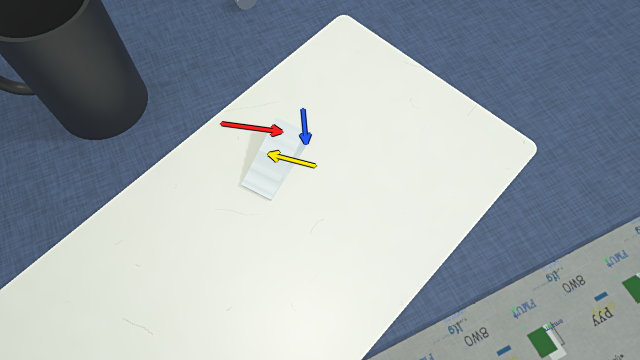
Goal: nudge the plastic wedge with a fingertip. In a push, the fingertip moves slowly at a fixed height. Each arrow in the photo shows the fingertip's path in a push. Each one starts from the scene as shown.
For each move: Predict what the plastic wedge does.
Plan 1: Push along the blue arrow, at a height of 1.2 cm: It slides, and turns clockwise by about 25° (seen from above).
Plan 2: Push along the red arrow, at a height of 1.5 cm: It slides, and turns clockwise by about 35° (seen from above).
